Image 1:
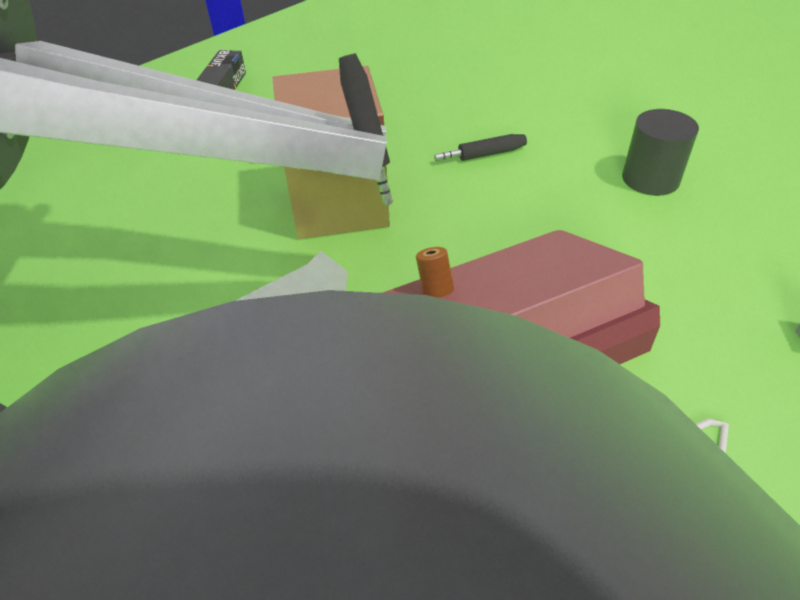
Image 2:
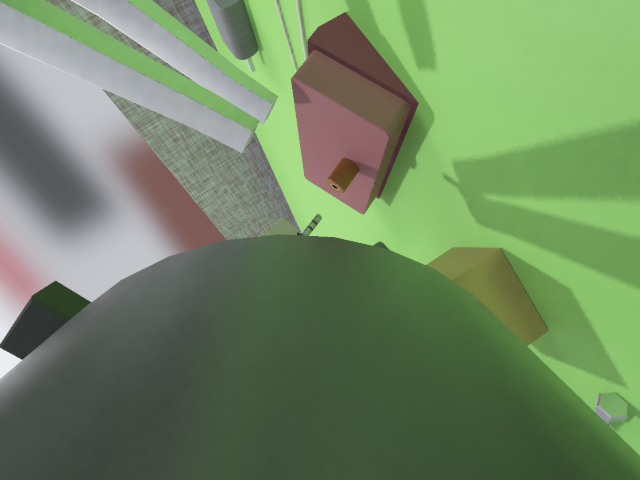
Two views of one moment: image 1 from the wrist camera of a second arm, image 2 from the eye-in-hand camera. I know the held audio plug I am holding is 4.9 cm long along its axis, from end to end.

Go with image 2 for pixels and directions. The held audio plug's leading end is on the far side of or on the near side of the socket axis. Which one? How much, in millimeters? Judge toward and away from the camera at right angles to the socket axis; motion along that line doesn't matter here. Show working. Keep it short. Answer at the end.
Image 2: tip at (319, 215), socket at (334, 186)
Image 1: tip at (388, 204), socket at (431, 252)
Let g be the gap along the axis, d the offset away from image 2's camera, and s the offset to the right in image 2
s ≈ 2.3 mm
In image 2 it looks 15.6 mm out along the axis: 0.95 g + 0.32 d = 15.6
In image 1 it looks -11.0 mm across the axis (right is positive): 0.98 d - 0.18 s = -11.0
Solving: g = 20.1 mm, d = -10.8 mm
Answer: near side, 10.8 mm

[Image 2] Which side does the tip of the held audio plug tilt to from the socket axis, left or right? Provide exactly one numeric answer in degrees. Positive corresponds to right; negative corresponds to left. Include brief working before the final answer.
Tip at (319, 215)
10 mm back along its center line: (307, 231)
If it were straight, that would be at (308, 232)
The difference has a component of 0.8 px left
At about 2.07 px/mm, that's 0.8 / 2.07 = 0.4 mm
Its tail end leans asin(0.4 / 10) = 2° that way, so its tip points right
Answer: 2

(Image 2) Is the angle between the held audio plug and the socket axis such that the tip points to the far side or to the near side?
far side

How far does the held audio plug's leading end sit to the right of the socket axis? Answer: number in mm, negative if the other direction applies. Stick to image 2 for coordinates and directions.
2.3
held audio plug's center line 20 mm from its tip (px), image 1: (372, 147)
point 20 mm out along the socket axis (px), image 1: (420, 198)
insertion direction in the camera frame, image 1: [0.20, 0.89, 0.42]
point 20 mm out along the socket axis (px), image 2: (313, 217)
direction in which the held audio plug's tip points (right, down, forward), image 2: [0.58, -0.77, 0.25]
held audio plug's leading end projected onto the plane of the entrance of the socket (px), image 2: (342, 183)
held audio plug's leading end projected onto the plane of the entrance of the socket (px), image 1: (400, 258)
